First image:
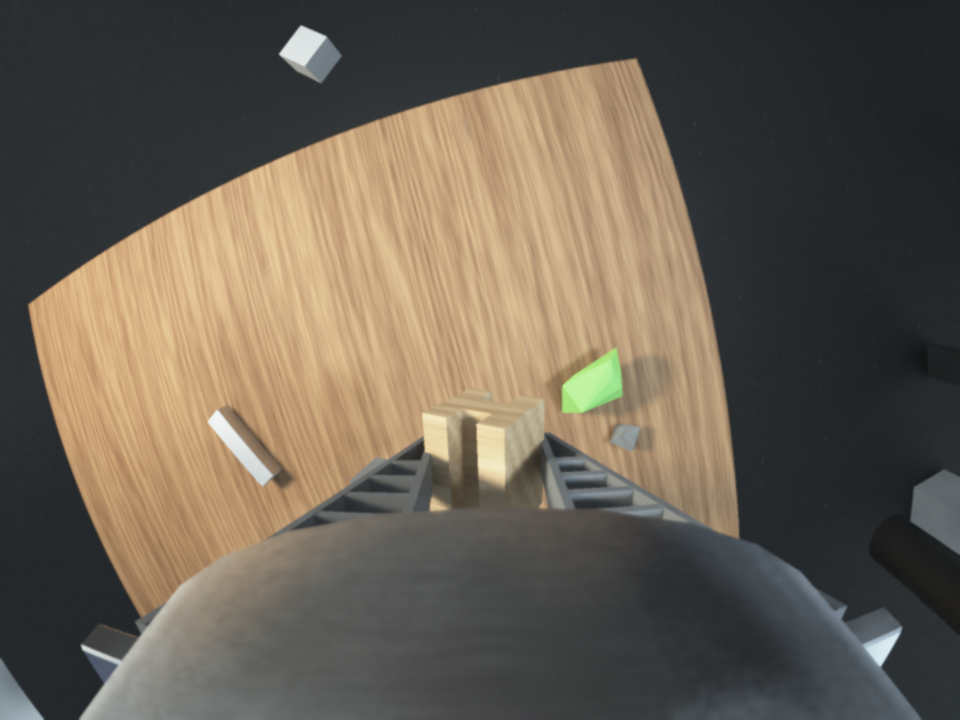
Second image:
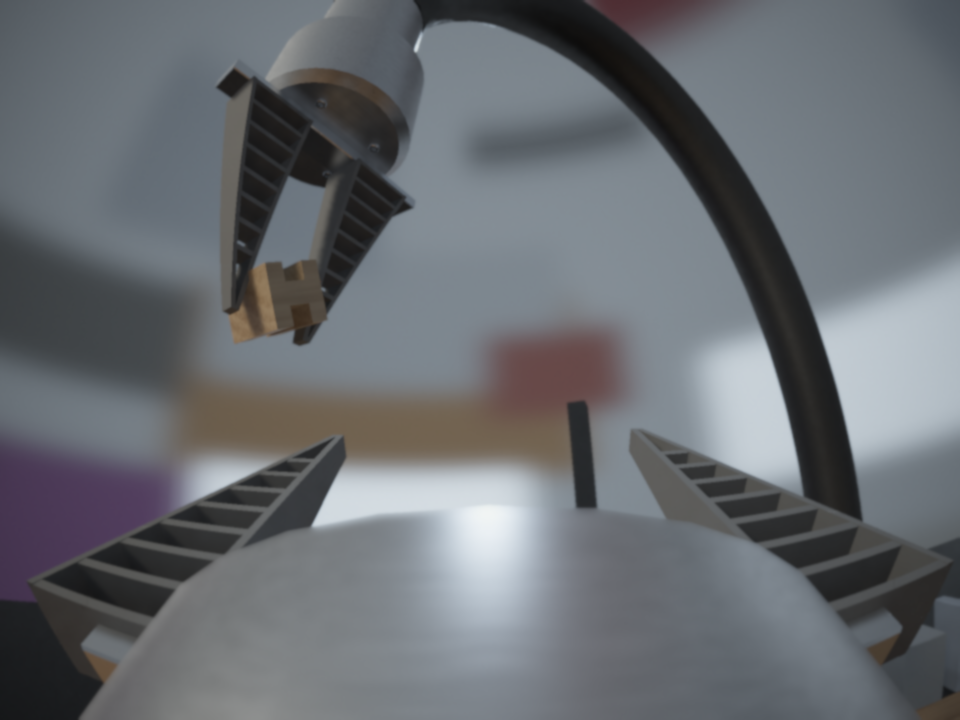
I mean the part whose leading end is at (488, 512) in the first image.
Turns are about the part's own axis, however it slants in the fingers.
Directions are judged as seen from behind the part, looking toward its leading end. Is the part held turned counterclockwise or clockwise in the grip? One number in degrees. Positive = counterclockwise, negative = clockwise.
-30
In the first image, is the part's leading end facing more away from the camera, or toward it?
away
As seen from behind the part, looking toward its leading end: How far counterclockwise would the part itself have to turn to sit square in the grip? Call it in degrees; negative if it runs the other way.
+30
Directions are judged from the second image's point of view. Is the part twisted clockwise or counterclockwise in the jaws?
counterclockwise
